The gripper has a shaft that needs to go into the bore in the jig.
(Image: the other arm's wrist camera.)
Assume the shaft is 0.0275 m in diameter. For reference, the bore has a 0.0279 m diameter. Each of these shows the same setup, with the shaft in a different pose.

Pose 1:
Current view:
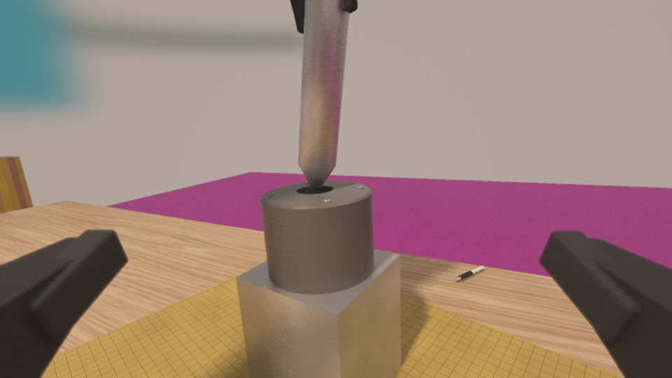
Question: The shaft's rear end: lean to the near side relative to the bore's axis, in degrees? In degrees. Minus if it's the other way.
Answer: 9
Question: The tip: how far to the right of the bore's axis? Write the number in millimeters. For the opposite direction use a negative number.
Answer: 0.8
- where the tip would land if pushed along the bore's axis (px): (315, 189)

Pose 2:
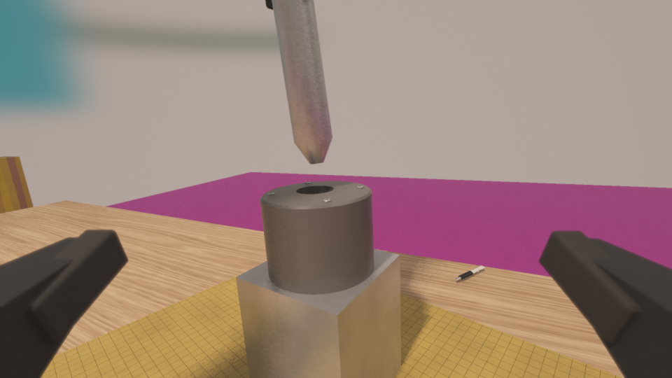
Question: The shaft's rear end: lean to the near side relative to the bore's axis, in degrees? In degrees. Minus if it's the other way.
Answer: -4
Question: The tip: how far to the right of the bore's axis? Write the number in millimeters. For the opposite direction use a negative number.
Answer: 2.8
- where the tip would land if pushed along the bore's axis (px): (318, 190)

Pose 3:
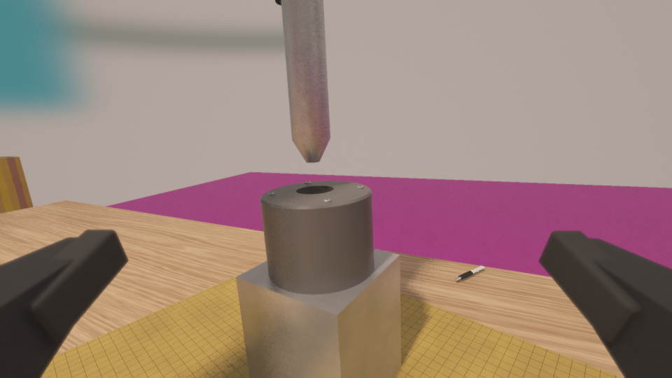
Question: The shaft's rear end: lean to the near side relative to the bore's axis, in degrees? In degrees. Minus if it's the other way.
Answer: 0
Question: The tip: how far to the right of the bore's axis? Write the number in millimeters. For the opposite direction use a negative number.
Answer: 0.0
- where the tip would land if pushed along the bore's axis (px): (314, 189)

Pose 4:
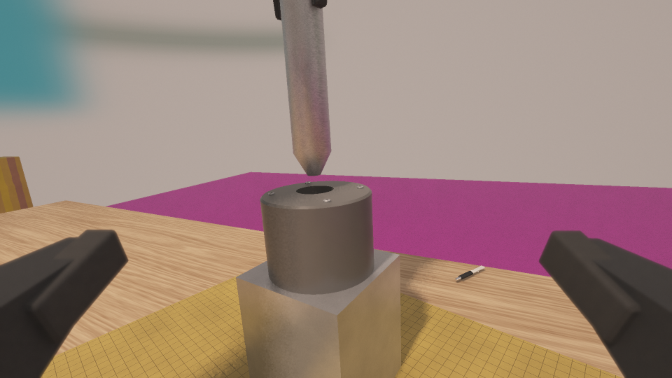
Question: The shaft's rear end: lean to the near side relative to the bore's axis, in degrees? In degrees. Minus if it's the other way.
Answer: 0
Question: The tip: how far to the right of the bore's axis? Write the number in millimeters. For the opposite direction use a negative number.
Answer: 0.1
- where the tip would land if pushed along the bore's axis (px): (315, 189)

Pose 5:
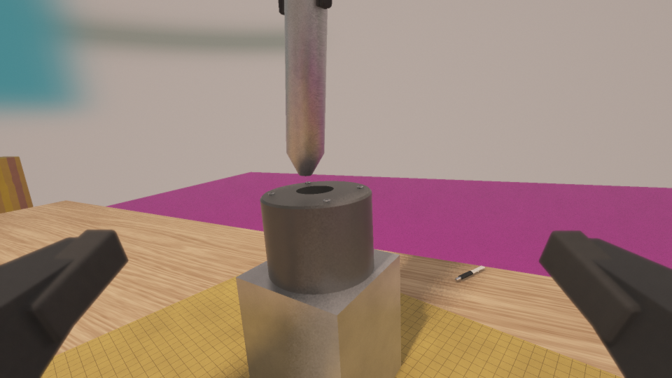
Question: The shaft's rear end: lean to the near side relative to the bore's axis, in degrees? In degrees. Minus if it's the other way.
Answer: 5
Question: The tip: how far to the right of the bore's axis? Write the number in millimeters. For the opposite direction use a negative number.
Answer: -6.2
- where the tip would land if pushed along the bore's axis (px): (306, 189)

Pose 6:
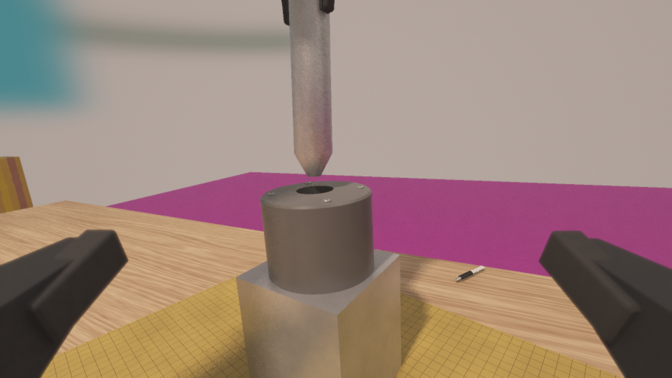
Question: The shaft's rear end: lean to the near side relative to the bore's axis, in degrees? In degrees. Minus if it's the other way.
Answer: -5
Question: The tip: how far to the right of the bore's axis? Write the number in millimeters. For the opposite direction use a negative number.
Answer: 0.1
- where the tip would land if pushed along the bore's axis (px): (315, 190)

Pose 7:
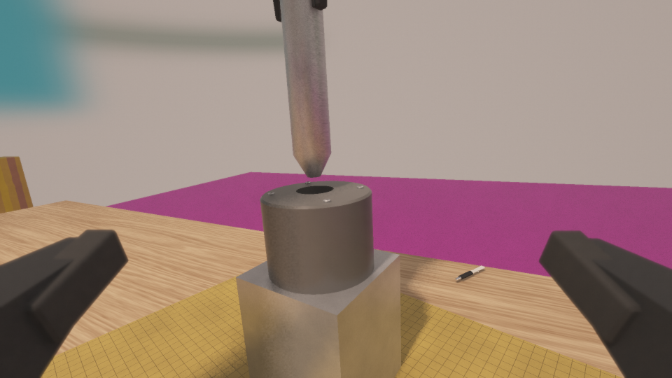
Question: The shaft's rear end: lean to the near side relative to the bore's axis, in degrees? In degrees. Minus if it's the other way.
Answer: 0
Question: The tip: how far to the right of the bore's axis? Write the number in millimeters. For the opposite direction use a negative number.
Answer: 0.0
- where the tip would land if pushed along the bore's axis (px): (314, 189)
